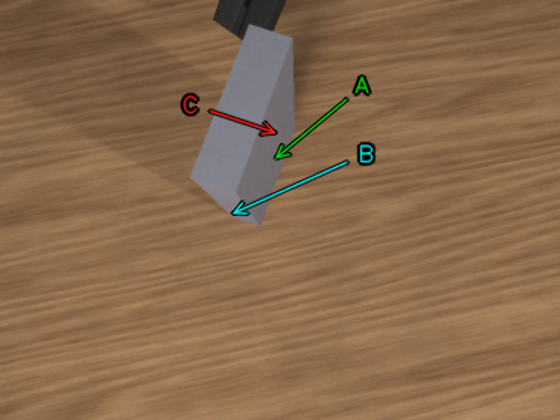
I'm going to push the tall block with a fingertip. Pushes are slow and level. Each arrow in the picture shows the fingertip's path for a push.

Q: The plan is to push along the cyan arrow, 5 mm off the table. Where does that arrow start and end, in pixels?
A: From (347, 162) to (234, 212)

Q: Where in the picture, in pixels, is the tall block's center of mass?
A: (256, 146)

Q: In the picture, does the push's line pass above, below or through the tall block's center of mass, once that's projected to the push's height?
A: Below it

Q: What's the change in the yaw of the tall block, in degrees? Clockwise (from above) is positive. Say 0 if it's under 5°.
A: 18
